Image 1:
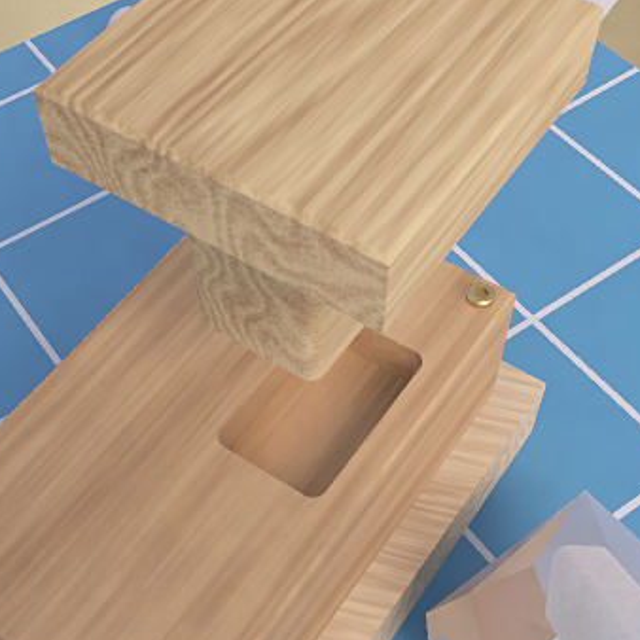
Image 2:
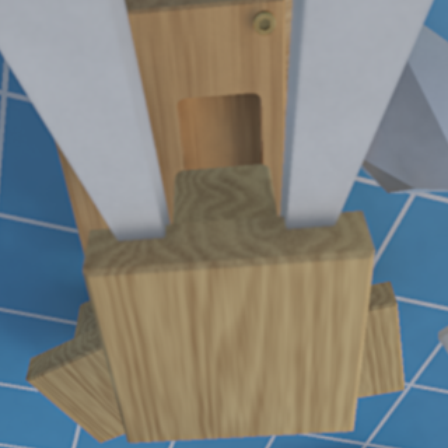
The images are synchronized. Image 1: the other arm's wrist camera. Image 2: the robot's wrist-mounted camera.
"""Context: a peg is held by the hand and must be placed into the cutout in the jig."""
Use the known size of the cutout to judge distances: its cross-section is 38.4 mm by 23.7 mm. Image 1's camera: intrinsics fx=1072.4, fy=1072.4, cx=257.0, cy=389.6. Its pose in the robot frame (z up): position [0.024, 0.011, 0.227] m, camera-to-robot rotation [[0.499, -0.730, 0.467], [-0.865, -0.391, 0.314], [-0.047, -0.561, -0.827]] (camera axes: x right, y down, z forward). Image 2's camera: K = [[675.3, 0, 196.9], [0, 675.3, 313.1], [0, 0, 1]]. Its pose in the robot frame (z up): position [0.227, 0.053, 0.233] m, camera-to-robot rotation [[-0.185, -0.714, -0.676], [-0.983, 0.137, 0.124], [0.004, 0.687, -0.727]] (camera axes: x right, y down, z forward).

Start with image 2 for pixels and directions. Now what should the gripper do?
It's lined up and straight, so guide it straight in.
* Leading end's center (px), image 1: (321, 273)
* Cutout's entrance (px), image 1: (321, 398)
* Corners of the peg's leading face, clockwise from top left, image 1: (326, 176), (442, 230), (314, 385), (194, 318)
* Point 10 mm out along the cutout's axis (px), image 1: (321, 367)
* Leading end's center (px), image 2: (226, 231)
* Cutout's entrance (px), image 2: (222, 157)
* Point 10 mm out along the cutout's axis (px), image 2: (223, 175)
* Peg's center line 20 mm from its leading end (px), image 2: (229, 283)
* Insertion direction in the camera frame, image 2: [0.00, -0.69, 0.73]
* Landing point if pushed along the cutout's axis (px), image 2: (222, 157)
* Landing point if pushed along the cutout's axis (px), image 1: (320, 397)
